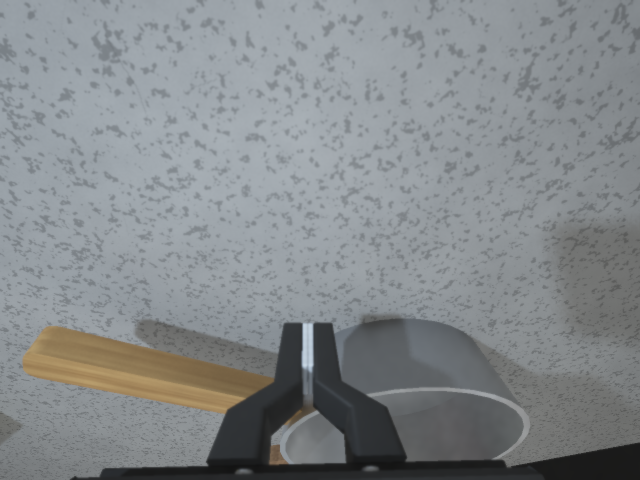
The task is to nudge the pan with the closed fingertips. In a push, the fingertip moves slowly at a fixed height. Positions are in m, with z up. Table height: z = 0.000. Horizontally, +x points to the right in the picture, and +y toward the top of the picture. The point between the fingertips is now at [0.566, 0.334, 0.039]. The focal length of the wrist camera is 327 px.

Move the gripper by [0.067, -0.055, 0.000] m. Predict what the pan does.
It slides, and turns clockwise by about 25° (seen from above).

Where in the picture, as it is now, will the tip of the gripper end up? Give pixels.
[432, 394]

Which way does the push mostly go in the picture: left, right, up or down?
right

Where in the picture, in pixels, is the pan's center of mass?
[380, 394]

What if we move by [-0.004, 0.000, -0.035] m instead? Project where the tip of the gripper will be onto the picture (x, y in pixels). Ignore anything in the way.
[300, 280]

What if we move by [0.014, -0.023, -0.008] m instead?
[336, 350]

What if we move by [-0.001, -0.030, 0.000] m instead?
[308, 374]

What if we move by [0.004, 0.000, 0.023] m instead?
[318, 390]

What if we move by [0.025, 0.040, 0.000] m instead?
[374, 272]

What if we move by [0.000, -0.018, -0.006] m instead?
[308, 349]
